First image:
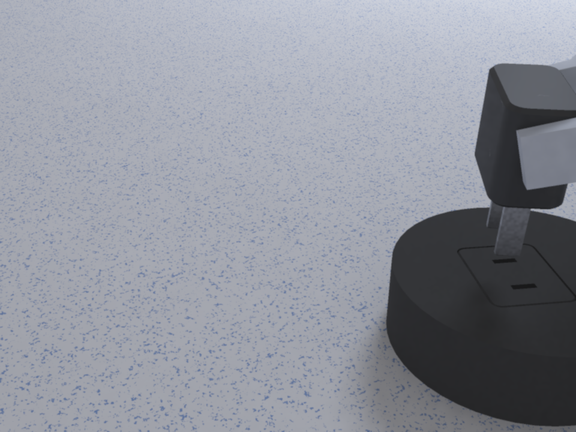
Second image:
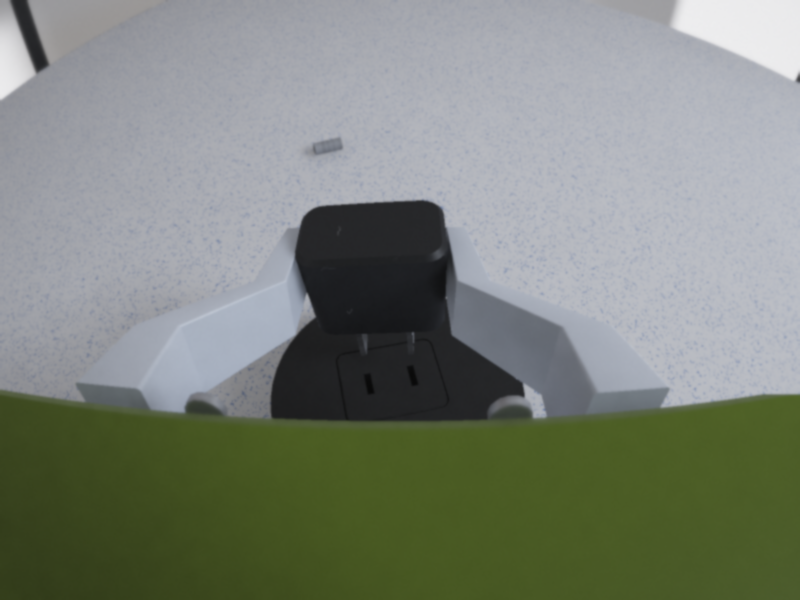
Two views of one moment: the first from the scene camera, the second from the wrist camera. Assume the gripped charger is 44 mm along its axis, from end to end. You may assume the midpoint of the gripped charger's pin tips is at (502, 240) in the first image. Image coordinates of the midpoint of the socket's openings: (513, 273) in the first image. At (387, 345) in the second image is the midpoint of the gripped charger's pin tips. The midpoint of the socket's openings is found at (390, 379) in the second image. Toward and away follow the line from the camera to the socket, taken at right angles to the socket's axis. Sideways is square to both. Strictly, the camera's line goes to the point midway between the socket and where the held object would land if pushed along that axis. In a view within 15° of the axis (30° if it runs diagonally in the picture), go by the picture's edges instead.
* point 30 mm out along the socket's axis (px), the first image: (533, 174)
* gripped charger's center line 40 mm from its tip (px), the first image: (532, 100)
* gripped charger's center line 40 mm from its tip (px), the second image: (372, 241)
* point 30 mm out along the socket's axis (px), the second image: (389, 318)
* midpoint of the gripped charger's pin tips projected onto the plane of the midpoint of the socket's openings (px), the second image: (388, 365)
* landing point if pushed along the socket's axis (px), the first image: (496, 274)
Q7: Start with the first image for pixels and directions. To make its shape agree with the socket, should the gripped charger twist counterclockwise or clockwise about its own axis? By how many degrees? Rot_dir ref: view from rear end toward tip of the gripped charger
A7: counterclockwise, 12°
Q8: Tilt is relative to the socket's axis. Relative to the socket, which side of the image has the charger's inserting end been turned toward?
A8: Left
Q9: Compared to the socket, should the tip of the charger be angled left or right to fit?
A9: Right.
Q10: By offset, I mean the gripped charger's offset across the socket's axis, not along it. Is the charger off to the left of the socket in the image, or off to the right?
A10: It's off to the left.
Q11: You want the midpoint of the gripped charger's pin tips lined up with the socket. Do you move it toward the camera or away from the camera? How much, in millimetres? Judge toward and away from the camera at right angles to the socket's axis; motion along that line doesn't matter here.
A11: away, 2.1 mm
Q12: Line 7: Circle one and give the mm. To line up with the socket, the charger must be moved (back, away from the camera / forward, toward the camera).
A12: Back, away from the camera, 2.1 mm
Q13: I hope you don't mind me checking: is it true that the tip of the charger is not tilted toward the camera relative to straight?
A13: Yes
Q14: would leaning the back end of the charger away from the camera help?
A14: yes
